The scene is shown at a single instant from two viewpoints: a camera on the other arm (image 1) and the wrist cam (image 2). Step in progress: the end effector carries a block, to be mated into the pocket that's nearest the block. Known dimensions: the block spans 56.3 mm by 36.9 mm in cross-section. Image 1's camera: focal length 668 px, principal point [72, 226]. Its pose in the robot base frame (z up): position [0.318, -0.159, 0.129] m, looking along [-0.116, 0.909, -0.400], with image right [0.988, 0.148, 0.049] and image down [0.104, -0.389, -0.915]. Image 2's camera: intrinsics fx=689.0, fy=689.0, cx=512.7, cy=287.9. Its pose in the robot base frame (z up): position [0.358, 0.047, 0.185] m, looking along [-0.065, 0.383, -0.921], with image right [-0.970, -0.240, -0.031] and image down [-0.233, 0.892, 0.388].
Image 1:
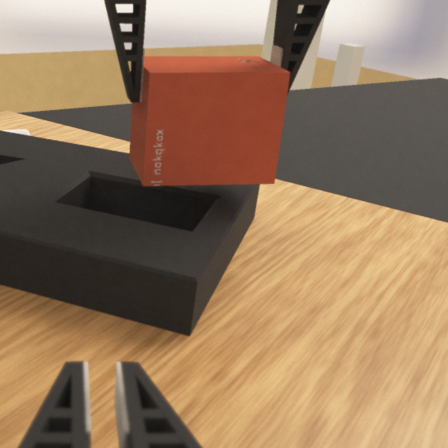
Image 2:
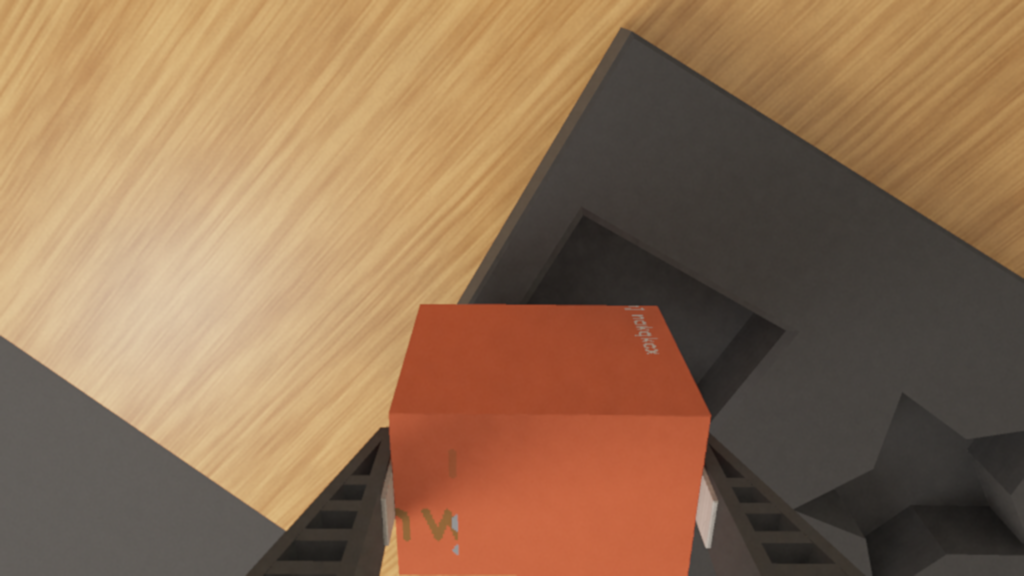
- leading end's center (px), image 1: [198, 170]
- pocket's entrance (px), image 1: [136, 198]
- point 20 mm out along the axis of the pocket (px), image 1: [140, 155]
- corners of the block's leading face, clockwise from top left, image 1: [129, 158], [246, 157], [274, 184], [143, 186]
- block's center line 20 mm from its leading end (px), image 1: [202, 127]
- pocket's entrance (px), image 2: [641, 343]
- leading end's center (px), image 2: [536, 372]
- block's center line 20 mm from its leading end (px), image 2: [540, 418]
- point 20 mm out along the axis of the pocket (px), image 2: [653, 382]
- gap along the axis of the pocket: 13 mm
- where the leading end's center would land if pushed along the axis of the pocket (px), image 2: [536, 349]
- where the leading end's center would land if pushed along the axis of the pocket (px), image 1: [194, 197]

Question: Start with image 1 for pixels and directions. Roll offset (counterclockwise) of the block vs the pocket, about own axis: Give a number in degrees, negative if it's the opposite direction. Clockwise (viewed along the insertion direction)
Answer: 29

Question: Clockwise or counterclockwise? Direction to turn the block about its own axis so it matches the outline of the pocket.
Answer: clockwise

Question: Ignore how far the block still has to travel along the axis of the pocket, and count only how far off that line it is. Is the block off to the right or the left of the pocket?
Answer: It's off to the right.

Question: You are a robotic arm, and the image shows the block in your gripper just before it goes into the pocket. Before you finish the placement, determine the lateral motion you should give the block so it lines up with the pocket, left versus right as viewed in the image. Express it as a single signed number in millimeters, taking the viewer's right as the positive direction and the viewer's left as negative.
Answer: -26 mm

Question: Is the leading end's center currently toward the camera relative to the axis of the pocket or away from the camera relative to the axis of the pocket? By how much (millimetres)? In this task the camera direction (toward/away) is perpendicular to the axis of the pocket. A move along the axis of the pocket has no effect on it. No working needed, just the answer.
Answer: away, 9 mm

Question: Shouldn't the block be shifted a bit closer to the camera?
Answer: Yes

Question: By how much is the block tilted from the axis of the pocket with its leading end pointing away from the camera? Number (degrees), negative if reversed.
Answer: 1

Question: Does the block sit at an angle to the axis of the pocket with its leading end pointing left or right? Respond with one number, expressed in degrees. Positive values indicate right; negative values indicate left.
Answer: 2

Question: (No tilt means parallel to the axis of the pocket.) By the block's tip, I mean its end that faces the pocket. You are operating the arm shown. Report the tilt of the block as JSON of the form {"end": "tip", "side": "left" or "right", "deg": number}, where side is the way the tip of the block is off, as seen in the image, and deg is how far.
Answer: {"end": "tip", "side": "right", "deg": 2}
